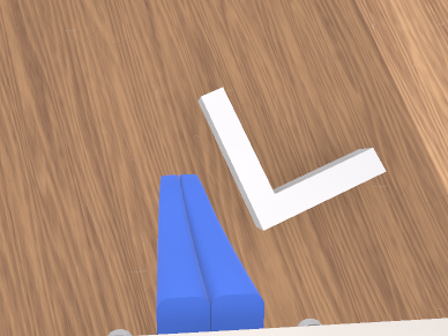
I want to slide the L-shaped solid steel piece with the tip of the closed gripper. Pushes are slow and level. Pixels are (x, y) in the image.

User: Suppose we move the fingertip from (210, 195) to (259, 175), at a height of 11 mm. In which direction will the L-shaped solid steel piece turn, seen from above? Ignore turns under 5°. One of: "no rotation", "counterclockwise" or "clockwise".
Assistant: no rotation
